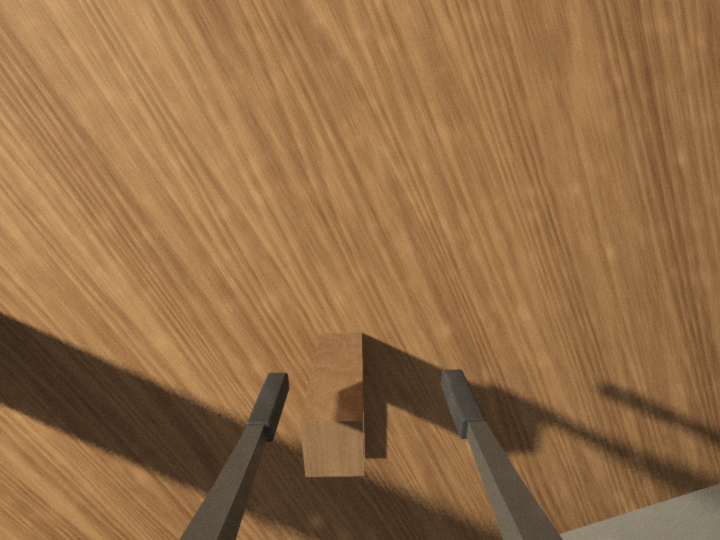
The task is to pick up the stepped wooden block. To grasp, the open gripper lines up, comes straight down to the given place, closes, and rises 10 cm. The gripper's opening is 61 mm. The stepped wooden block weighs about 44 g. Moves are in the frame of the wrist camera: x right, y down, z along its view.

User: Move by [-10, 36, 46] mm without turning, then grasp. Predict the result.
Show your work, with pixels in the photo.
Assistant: Open fingertips: [288, 418] and [400, 416]
Their height above the table: 37 mm
Way in: clear.
The fingers overlap it by 35 mm from their tips.
Width at the pads: 25 mm
Once gripped, the pads press on it head-on.
Weight: about 44 g
Center of mass: [340, 399], 4 mm horizontally from the middle of where it's gripped
The pads can hold that.
Answer: It's held firmly, and lifts cleanly.

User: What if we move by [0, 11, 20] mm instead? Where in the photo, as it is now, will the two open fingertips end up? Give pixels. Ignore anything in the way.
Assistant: [298, 389] and [430, 387]

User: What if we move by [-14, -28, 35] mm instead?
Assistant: [276, 302] and [396, 300]
